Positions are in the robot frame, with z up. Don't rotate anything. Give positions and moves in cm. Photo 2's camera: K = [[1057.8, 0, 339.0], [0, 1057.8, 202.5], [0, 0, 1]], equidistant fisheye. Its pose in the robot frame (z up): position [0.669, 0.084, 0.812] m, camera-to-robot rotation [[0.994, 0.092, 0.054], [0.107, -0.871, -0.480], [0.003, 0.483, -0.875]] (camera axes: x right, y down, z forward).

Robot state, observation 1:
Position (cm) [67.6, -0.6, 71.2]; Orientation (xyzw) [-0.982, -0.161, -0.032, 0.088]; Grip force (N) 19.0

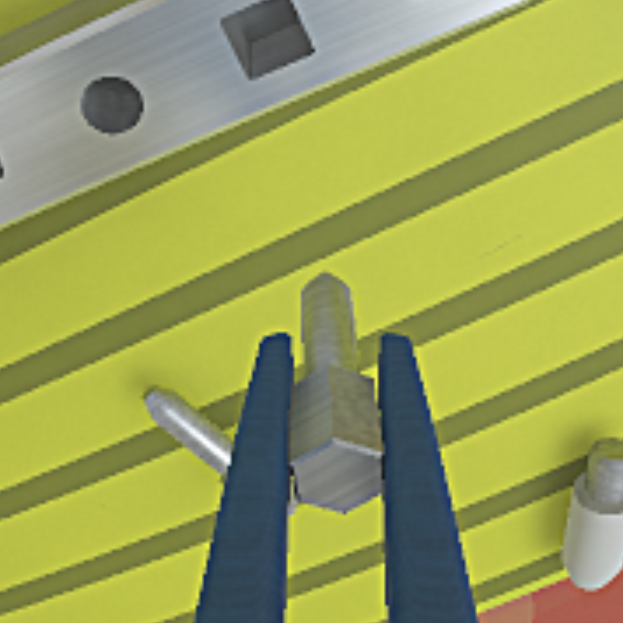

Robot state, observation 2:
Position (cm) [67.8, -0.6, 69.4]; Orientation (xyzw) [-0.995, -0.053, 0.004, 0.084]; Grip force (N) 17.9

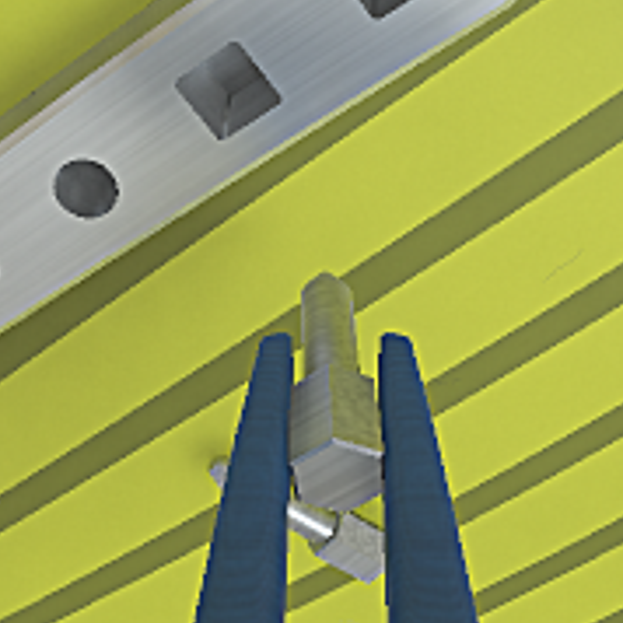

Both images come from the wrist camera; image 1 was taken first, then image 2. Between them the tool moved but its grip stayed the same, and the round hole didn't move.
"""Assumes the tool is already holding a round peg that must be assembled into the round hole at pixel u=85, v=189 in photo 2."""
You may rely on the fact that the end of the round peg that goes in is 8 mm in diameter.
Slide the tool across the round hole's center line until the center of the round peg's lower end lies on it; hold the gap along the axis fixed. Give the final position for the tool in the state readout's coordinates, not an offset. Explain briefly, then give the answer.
Now at [67.8, -0.6, 69.4]
Move by [-3.9, 1.1, 0.0]
x: 67.8 - 3.9 = 63.9
y: -0.6 + 1.1 = 0.5
z: 69.4 + 0.0 = 69.4
=> [63.9, 0.5, 69.4]
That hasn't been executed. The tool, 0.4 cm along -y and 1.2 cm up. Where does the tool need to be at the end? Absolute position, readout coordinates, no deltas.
[67.8, -1.0, 70.6]
